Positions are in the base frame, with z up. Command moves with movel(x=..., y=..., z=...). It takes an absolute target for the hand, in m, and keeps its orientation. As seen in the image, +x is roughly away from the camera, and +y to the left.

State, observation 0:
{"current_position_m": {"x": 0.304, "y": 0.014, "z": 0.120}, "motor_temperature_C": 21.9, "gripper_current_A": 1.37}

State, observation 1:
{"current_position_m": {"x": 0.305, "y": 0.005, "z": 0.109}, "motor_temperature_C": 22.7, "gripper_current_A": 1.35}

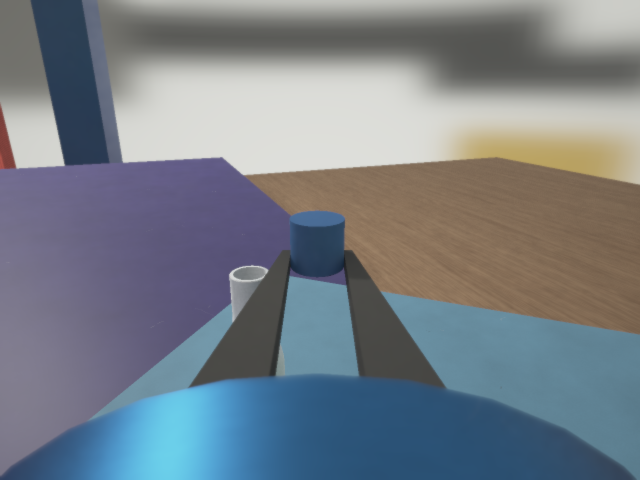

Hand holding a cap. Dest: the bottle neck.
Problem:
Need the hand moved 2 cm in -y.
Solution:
movel(x=0.305, y=-0.015, z=0.109)

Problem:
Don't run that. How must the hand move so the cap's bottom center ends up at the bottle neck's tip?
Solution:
movel(x=0.303, y=0.032, z=0.109)
